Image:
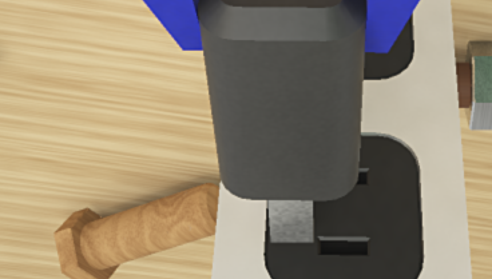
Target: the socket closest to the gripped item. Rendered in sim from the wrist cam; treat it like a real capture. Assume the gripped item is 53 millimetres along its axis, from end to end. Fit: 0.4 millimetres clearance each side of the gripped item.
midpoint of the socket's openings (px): (344, 210)
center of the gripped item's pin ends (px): (293, 203)
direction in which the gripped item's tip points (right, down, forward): [0.00, 0.61, 0.79]
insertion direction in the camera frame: [0.00, 0.61, 0.79]
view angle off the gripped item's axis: 32°
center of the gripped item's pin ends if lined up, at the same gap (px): (344, 203)
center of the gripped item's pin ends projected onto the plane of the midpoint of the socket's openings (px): (293, 209)

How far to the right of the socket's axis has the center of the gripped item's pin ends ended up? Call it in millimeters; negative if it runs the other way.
-7.8

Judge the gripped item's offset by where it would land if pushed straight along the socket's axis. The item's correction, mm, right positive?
7.8 mm

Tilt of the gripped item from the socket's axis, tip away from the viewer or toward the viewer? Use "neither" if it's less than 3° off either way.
neither

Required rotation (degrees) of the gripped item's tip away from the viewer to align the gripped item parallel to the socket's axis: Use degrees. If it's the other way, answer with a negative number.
0

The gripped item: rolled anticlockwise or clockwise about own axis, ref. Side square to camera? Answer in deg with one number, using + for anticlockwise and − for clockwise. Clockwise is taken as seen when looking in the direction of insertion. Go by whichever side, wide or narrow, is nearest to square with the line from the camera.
-4
